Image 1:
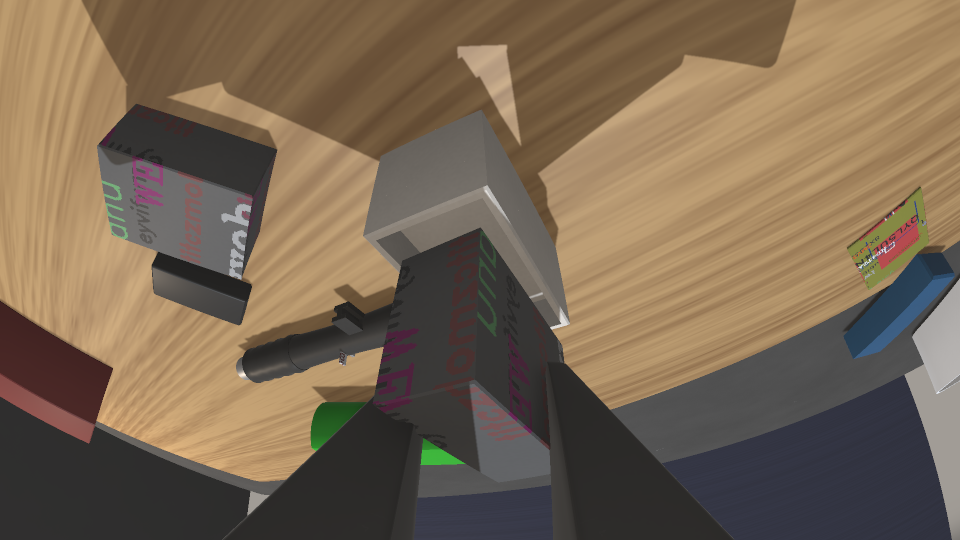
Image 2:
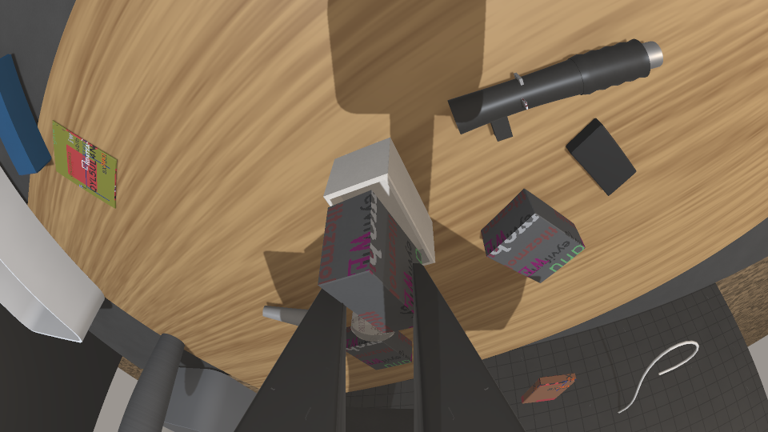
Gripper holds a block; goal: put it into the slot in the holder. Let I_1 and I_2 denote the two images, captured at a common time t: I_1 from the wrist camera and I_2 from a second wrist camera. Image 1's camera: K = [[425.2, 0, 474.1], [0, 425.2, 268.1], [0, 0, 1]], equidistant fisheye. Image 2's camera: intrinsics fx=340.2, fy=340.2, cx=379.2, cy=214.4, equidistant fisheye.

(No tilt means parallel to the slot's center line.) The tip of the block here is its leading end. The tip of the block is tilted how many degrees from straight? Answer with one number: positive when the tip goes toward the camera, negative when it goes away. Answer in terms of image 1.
-6.6°
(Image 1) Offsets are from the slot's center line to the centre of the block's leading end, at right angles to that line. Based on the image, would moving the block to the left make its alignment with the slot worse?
No
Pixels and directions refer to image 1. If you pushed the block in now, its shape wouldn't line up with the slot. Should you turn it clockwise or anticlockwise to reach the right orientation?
Turn it clockwise.
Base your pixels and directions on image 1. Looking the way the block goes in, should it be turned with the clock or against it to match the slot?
With it
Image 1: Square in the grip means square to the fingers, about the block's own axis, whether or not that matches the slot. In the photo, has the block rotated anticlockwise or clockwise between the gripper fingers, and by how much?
It has rotated 28.7° anticlockwise between the fingers.
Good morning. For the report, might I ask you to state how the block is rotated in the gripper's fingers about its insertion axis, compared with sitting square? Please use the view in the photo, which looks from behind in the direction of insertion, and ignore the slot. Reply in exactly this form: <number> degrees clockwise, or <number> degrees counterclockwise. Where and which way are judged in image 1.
28.7 degrees counterclockwise
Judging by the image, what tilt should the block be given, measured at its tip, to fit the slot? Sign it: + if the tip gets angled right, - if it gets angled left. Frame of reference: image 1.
-3.0°
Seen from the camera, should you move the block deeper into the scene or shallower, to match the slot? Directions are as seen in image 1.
Shallower
